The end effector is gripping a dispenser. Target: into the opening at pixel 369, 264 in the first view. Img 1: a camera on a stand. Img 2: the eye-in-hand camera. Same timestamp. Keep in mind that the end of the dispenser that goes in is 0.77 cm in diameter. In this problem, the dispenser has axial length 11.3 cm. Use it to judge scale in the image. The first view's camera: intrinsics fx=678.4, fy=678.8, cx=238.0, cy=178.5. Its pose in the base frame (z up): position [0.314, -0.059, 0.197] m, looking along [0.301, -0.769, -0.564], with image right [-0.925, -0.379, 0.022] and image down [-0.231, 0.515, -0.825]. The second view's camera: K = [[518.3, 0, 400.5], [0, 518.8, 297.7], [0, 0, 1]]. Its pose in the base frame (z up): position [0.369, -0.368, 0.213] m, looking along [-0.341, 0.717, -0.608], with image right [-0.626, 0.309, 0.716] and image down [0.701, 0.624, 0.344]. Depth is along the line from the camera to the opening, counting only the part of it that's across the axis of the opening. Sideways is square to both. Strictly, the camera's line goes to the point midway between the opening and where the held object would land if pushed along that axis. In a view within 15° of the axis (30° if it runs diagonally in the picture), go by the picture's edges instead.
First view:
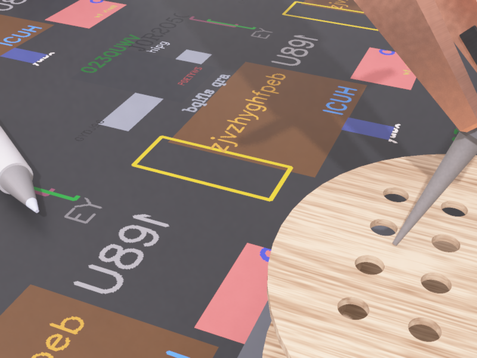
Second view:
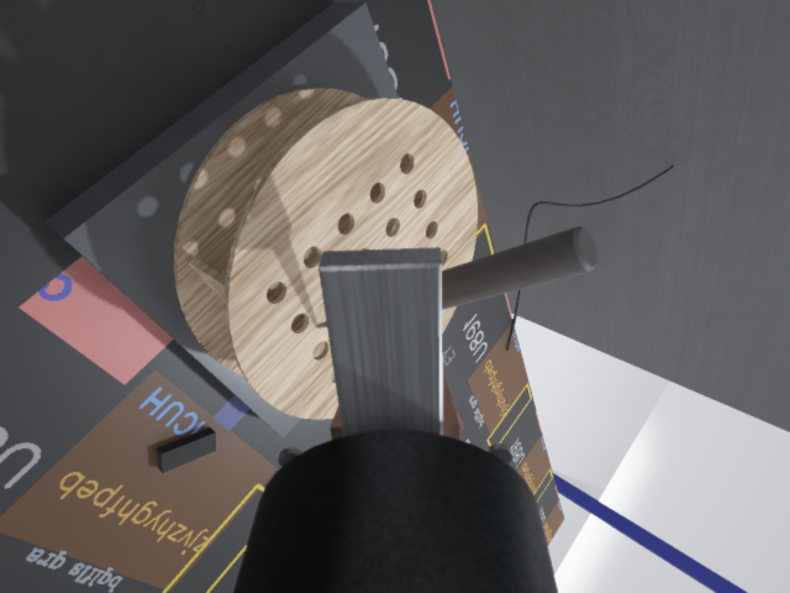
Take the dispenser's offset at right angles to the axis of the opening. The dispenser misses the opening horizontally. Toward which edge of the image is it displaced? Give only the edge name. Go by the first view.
right
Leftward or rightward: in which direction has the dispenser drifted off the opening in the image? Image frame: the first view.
Rightward
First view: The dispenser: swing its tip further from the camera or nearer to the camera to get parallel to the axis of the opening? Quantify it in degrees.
23 degrees further
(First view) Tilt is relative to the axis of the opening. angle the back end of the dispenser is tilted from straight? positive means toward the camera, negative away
-23°
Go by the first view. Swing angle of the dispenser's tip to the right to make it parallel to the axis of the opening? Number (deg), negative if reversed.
24
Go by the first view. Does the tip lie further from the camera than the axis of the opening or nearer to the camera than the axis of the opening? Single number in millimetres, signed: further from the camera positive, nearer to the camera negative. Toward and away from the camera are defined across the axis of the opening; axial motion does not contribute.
10.9
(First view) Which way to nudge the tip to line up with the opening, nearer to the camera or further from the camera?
nearer
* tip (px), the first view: (394, 244)
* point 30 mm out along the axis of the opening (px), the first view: (384, 178)
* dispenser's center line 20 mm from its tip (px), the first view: (434, 189)
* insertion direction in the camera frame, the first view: [-0.02, 0.83, 0.56]
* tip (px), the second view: (317, 326)
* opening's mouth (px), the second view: (320, 350)
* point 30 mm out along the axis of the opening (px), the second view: (370, 382)
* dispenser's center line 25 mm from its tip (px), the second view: (359, 314)
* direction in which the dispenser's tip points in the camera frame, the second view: [-0.71, 0.21, 0.67]
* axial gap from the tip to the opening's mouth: 0.6 mm
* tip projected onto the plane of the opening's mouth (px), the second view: (317, 326)
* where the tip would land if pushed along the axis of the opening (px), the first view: (394, 245)
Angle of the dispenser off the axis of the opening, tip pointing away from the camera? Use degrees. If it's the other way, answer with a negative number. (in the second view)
19
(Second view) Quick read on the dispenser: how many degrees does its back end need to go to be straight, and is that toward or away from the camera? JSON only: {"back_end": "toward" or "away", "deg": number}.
{"back_end": "away", "deg": 19}
